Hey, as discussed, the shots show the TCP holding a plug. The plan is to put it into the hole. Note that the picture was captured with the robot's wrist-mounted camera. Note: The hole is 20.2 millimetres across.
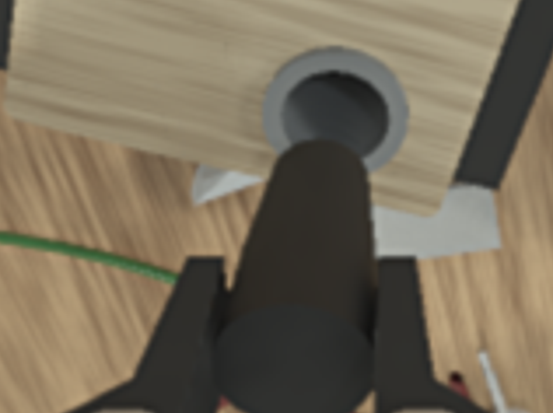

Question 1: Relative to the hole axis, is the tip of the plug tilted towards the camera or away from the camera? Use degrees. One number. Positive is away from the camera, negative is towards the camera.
0

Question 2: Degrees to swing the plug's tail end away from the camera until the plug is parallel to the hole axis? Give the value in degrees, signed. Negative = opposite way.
0

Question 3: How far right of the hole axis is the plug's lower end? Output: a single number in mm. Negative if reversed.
-1.2

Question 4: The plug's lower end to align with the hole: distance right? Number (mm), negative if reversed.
1.2

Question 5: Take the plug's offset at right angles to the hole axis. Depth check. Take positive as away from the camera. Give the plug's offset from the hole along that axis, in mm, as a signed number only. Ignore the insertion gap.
-1.5

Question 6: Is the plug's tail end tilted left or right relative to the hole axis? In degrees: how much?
0°

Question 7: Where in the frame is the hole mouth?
x=335, y=119

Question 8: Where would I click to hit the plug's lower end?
x=320, y=181

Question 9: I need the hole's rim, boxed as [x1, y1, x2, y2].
[281, 70, 389, 164]

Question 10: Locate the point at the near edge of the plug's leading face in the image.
x=325, y=139

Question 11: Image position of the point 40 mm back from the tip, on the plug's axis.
x=295, y=358

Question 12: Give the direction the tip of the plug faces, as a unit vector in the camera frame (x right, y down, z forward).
[0.00, -0.47, 0.88]

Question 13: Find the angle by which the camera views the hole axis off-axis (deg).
31°

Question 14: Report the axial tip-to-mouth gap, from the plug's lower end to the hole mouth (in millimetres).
22.7 mm

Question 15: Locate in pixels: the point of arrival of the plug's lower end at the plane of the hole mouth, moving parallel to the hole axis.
x=329, y=111

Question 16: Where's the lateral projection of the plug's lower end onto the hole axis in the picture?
x=326, y=189
